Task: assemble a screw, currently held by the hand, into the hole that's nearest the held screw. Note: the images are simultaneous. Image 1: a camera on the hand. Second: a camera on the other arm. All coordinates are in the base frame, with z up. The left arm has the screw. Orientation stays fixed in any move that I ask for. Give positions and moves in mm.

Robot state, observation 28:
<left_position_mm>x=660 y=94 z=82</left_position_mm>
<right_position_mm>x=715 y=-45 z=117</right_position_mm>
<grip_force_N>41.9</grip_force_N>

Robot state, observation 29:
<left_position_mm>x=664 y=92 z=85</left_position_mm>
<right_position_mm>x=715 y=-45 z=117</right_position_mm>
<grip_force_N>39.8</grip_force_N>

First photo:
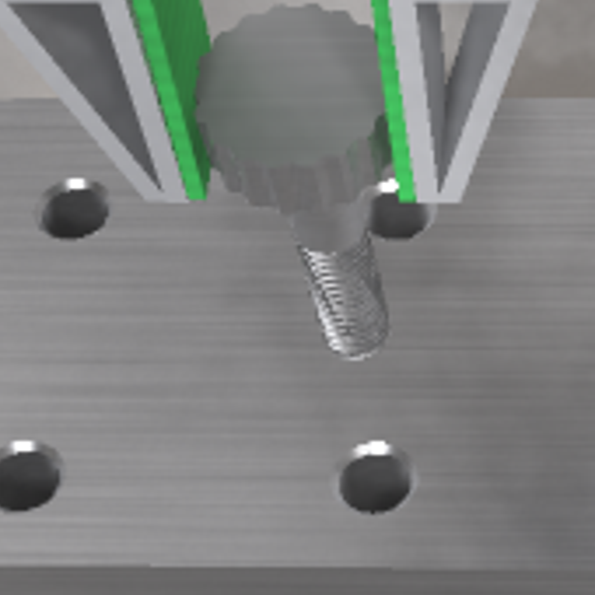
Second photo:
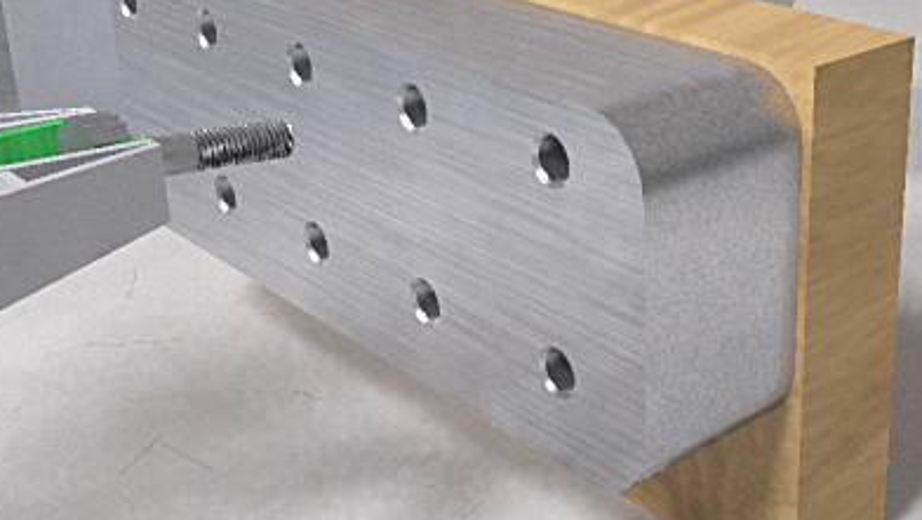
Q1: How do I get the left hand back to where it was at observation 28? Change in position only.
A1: x=-4 y=2 z=-3
